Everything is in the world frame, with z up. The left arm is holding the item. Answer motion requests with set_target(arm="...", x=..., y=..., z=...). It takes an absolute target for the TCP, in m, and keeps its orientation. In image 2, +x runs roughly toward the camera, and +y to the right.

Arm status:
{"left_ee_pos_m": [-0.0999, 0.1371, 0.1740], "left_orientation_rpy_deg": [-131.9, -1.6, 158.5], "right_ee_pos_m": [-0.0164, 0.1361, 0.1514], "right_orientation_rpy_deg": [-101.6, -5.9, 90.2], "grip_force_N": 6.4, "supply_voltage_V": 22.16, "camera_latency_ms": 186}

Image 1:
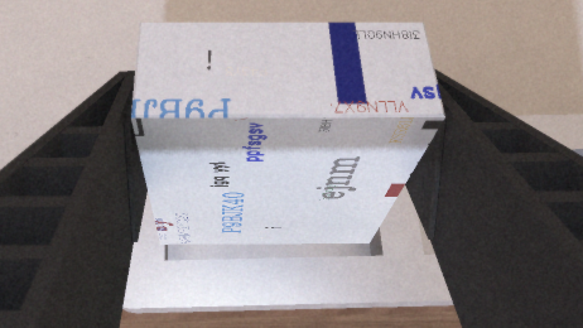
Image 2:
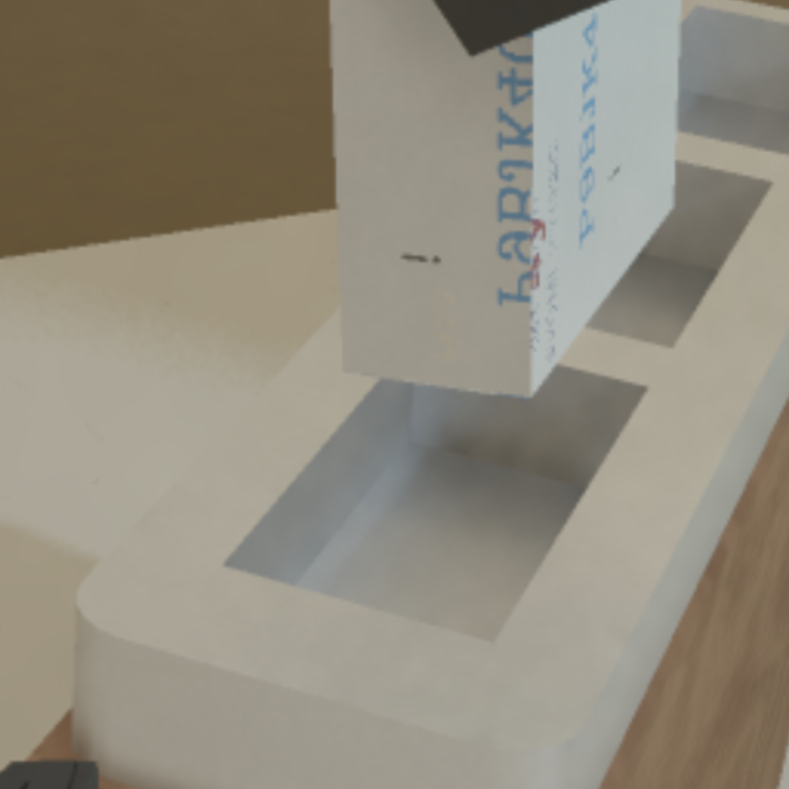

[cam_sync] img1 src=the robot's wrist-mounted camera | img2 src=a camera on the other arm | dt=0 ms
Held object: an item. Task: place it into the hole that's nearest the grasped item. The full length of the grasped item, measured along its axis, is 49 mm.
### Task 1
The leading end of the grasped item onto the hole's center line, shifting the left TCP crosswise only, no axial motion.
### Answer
set_target(arm="left", x=-0.1042, y=0.1344, z=0.1740)

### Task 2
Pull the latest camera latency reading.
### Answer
186 ms

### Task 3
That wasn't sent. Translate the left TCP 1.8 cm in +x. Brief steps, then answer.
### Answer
Now at [-0.0999, 0.1371, 0.1740]
Move by [0.0180, 0.0000, 0.0000]
x: -0.0999 + 0.0180 = -0.0819
y: 0.1371 + 0.0000 = 0.1371
z: 0.1740 + 0.0000 = 0.1740
=> set_target(arm="left", x=-0.0819, y=0.1371, z=0.1740)
